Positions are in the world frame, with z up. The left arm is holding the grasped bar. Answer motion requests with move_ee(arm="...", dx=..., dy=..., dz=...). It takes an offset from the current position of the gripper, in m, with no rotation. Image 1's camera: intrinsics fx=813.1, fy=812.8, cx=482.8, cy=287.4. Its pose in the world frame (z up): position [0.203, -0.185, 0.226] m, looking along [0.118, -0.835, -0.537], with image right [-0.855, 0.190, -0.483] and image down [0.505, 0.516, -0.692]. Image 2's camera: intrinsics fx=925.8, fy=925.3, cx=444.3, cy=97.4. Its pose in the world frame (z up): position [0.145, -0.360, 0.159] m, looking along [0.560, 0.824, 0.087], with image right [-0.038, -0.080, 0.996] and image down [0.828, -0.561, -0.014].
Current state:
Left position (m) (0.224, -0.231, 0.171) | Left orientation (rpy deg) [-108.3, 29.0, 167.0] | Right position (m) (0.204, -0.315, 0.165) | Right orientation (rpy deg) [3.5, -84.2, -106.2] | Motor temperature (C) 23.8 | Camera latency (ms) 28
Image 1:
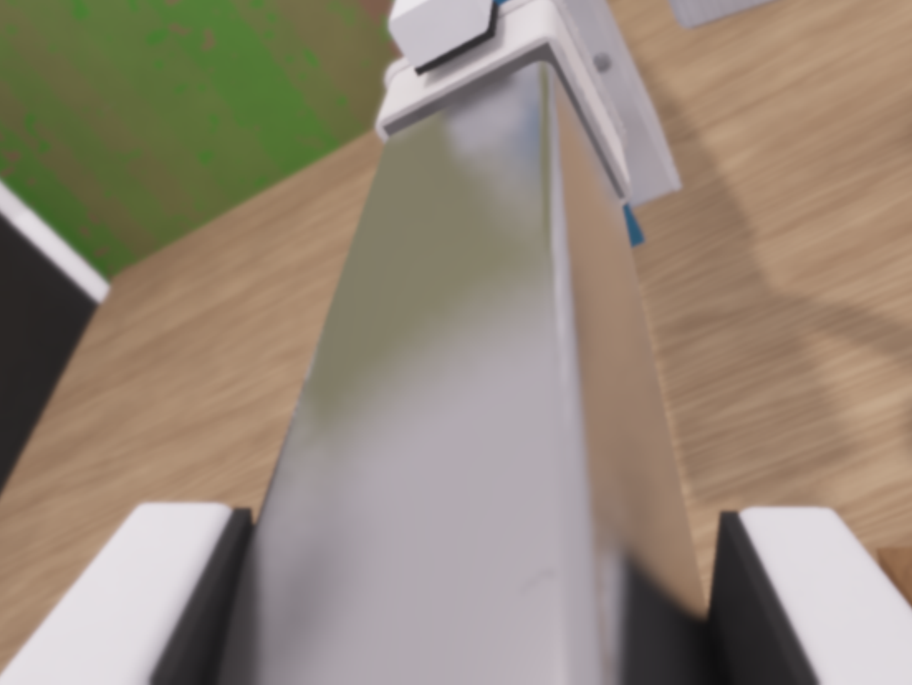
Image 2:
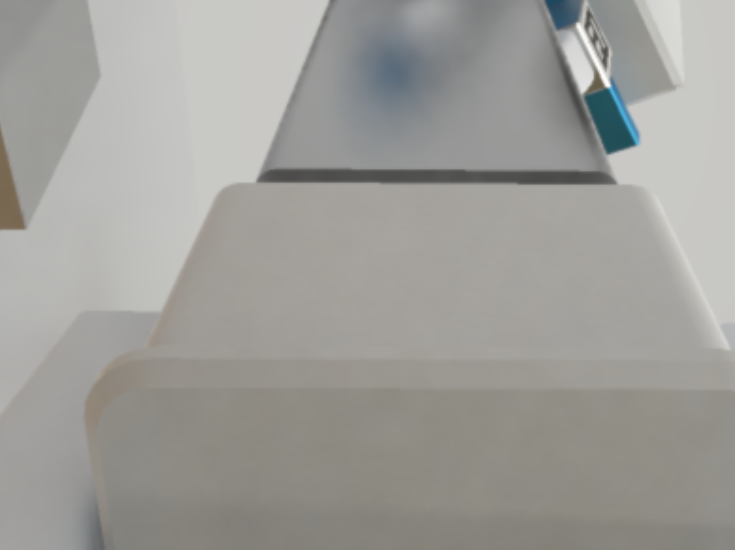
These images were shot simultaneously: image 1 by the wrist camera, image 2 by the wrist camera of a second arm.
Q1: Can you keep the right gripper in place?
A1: move_ee(arm="right", dx=0.000, dy=0.000, dz=0.000)
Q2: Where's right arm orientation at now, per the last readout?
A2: [3.5, -84.2, -106.2]
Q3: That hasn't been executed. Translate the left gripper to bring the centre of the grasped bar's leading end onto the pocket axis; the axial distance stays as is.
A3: move_ee(arm="left", dx=0.000, dy=0.000, dz=0.000)
